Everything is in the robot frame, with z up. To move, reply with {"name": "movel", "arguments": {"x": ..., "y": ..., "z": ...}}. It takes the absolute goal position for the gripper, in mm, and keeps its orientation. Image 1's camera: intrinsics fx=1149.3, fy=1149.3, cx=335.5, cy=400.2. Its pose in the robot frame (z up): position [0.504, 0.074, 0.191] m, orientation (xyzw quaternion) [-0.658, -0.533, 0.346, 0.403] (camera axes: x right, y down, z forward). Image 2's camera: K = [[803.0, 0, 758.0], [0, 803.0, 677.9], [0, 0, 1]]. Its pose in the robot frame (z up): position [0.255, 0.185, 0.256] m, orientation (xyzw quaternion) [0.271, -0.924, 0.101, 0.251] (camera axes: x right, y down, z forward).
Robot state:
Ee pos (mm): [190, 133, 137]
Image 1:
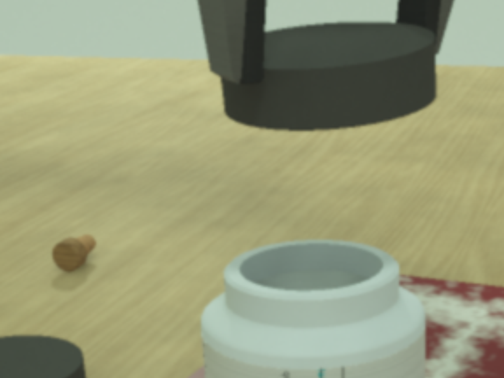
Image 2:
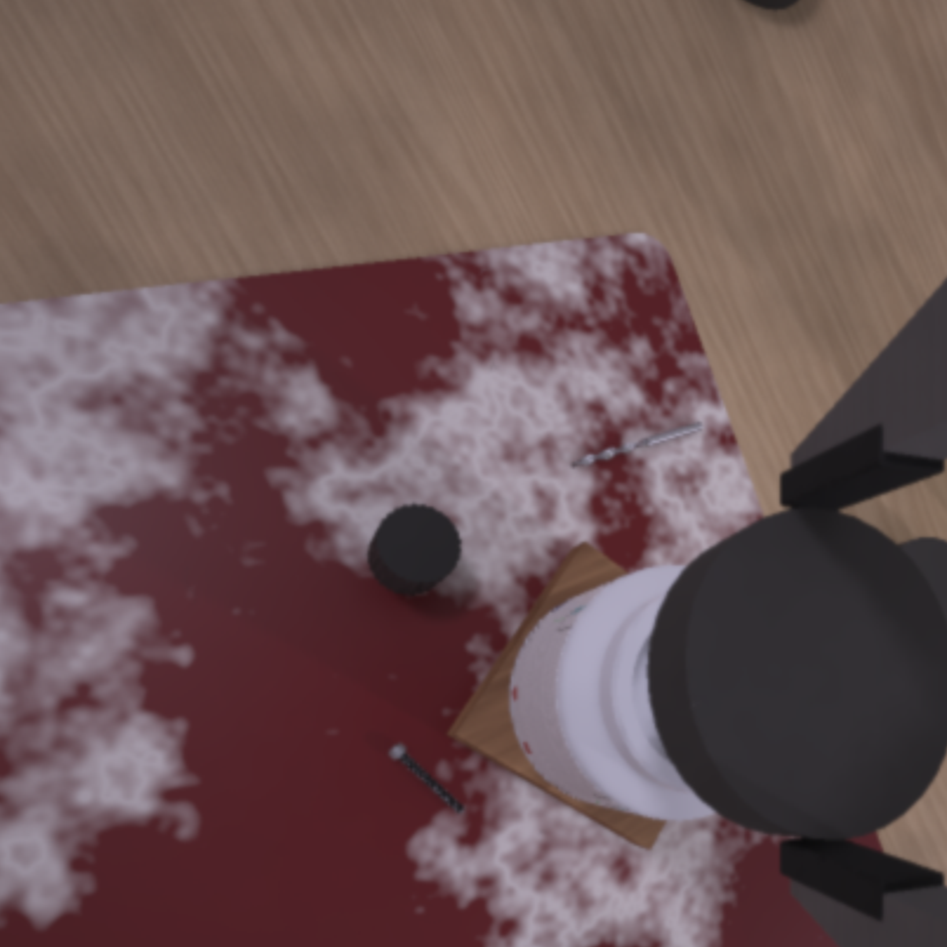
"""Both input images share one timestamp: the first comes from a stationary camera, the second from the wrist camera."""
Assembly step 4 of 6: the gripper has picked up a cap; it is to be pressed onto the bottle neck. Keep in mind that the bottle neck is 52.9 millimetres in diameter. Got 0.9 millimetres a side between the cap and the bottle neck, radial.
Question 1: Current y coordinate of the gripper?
133 mm

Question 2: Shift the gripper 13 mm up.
{"name": "movel", "arguments": {"x": 190, "y": 133, "z": 150}}
